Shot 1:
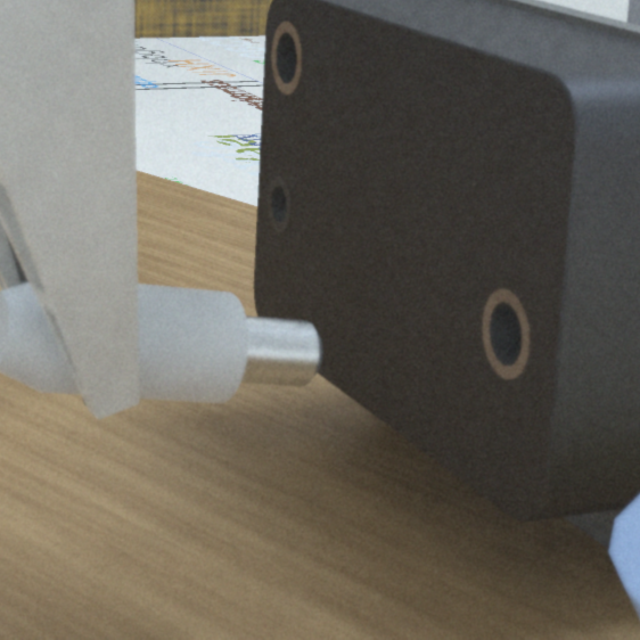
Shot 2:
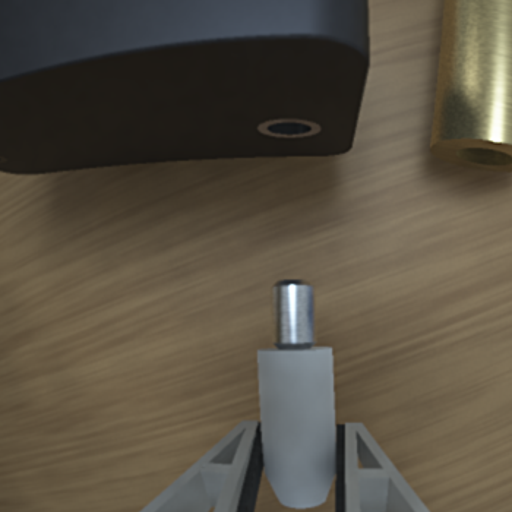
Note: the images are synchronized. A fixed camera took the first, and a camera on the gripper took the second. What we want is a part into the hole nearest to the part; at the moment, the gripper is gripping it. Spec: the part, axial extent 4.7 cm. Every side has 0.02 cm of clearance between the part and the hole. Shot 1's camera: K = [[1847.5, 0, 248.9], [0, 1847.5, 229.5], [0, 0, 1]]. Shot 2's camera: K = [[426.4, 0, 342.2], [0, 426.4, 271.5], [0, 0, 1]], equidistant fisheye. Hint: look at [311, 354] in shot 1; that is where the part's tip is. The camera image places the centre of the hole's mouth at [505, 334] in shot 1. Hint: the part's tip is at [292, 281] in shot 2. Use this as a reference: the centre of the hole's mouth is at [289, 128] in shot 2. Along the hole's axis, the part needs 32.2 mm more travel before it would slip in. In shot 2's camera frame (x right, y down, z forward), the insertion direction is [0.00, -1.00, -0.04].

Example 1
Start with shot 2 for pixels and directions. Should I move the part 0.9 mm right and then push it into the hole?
Not yet. That move goes the wrong way. Swing the part's tail end 9.8° farther from the camera, pivoting on its tip. Shift the part 0.9 mm left. Then slide it straight in.
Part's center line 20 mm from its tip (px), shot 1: [183, 344]
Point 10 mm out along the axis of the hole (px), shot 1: [446, 339]
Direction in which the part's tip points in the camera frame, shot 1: [0.89, 0.10, 0.45]
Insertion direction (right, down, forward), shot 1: [0.92, -0.06, 0.39]
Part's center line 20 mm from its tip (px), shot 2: [295, 377]
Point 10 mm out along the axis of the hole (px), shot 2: [288, 174]
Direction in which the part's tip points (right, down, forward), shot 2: [-0.04, -0.99, 0.12]
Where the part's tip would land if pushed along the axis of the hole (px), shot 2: [293, 128]
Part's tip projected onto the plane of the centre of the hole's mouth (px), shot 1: [508, 336]
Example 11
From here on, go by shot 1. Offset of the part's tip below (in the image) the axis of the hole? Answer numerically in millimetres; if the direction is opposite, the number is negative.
0.4
